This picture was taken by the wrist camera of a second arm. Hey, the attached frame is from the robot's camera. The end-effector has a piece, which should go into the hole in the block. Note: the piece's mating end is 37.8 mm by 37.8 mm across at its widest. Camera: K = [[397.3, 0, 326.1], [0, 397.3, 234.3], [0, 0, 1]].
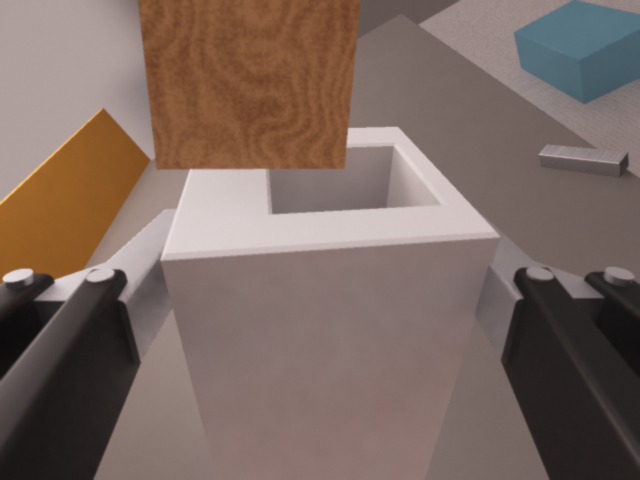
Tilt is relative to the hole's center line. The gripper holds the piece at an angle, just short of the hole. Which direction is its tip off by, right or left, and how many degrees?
Left, 3 degrees
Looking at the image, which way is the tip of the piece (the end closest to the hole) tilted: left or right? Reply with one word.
left
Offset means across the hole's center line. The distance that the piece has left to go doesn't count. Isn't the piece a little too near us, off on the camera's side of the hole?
Yes
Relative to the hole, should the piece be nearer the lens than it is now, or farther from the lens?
Farther
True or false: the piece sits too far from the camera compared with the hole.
False
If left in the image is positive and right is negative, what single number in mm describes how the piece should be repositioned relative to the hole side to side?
-24.3 mm
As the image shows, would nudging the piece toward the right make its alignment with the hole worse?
No
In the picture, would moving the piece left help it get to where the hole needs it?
No
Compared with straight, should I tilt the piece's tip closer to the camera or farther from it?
Farther from the camera.
